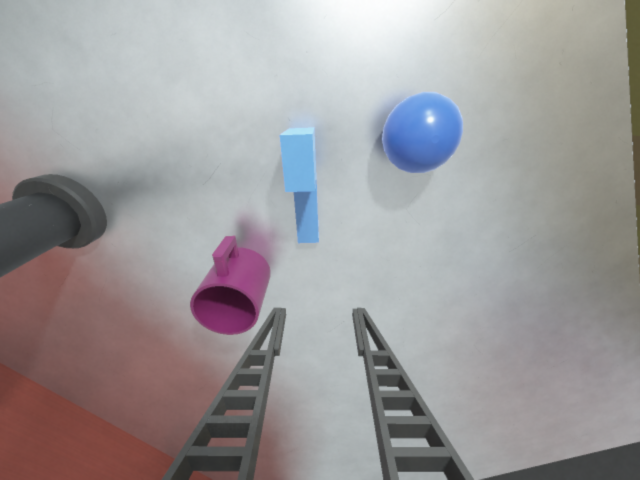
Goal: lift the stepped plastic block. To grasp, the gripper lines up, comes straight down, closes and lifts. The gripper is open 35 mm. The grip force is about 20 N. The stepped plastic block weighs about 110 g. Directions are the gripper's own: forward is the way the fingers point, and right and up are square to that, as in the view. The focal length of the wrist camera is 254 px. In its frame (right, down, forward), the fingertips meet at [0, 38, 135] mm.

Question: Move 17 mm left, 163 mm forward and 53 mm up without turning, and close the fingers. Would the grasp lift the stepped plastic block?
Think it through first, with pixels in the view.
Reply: Open fingertips: [285, 155] and [320, 156]
Their height above the table: 32 mm
Way in: clear.
The fingers overlap it by 43 mm from their tips.
Width at the pads: 26 mm
Once gripped, the pads press on it head-on.
Weight: about 110 g
Center of mass: [302, 171], 16 mm horizontally from the middle of where it's gripped
The pads can hold that.
Answer: Yes.

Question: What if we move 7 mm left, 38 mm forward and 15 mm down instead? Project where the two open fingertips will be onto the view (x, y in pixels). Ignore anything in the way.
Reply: [283, 288] and [334, 288]

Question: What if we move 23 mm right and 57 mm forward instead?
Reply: [326, 255] and [374, 255]

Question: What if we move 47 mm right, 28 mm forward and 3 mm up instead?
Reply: [366, 275] and [422, 275]

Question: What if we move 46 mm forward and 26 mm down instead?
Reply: [295, 293] and [343, 294]
